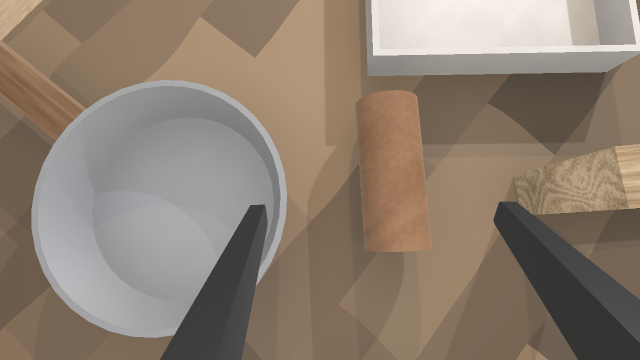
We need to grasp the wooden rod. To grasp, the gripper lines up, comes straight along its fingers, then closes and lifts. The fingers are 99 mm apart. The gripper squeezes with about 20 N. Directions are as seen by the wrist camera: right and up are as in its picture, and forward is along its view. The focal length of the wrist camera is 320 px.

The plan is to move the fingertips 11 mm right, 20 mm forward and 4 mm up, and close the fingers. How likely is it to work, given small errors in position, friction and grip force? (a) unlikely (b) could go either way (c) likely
a

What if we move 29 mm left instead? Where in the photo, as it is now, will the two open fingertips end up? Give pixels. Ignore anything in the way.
(200, 213) and (429, 210)

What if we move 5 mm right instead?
(277, 213) and (506, 210)

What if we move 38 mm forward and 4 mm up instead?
(278, 199) and (458, 197)

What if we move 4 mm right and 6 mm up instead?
(275, 199) and (504, 196)

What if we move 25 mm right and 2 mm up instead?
(325, 208) and (555, 205)

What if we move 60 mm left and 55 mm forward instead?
(182, 204) and (345, 201)

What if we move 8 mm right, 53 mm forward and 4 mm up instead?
(293, 196) and (459, 194)
